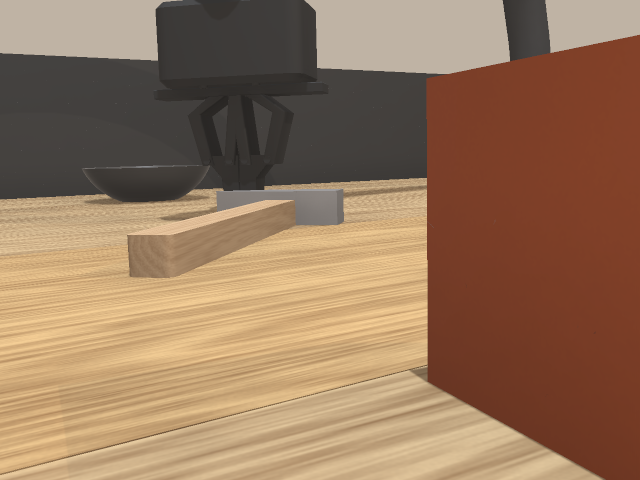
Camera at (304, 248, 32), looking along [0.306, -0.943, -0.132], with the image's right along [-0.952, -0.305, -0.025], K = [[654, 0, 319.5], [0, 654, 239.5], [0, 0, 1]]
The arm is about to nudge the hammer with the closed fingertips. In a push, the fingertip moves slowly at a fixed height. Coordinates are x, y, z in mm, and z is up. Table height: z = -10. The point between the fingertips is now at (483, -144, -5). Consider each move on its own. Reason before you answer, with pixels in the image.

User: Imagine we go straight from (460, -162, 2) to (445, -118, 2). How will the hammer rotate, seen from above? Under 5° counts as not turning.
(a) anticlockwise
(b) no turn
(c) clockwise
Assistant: Center of mass: (283, 209)
Path: (286, 199) to (284, 204)
The line of the push goes through the center of mass.
That leaves almost no lever to turn it.
Answer: b

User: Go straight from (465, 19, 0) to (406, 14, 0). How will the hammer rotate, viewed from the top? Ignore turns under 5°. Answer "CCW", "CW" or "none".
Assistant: Center of mass: (283, 209)
Path: (119, 235) to (257, 236)
Looking along the push, its line passes 130 mm right of the center of mass.
Pushing on the right turns it counterclockwise.
Answer: CCW

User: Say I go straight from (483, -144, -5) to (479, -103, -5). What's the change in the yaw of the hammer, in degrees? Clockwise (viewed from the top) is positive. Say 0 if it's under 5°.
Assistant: Center of mass: (283, 209)
Path: (245, 212) to (222, 219)
Looking along the push, its line passes 36 mm right of the center of mass.
Pushing on the right turns it counterclockwise.
Answer: -36

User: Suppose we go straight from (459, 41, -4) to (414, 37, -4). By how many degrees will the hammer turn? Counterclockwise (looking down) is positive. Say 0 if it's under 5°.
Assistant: Center of mass: (283, 209)
Path: (100, 254) to (211, 255)
Looking along the push, its line passes 152 mm right of the center of mass.
Pushing on the right turns it counterclockwise.
Answer: 14

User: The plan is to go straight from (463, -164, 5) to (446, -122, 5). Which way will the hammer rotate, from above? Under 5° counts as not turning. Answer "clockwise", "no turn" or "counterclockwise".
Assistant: Center of mass: (283, 209)
Path: (283, 193) to (284, 198)
The line of the push goes through the center of mass.
That leaves almost no lever to turn it.
Answer: no turn
